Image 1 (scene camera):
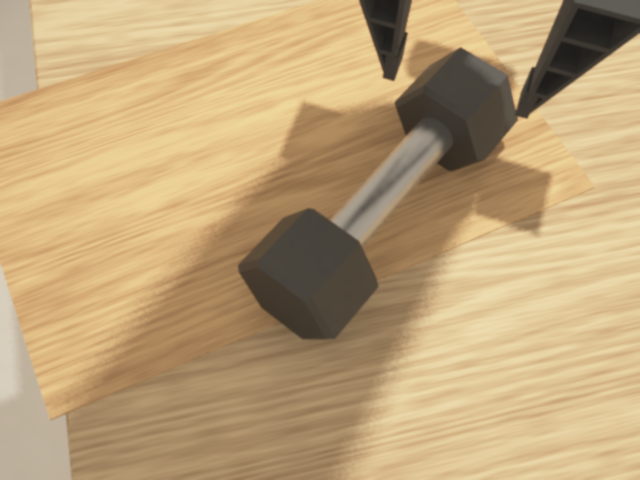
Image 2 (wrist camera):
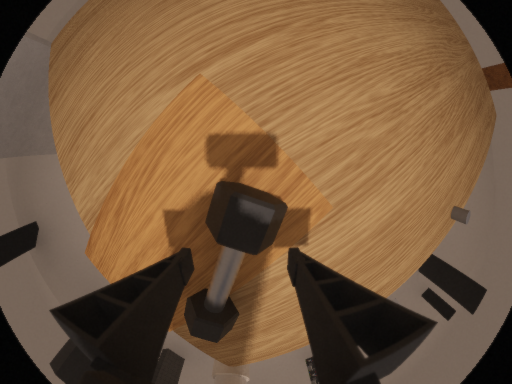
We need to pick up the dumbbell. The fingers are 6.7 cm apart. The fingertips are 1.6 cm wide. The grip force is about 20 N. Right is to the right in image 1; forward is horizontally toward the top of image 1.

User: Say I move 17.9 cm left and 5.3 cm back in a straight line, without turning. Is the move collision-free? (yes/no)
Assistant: yes
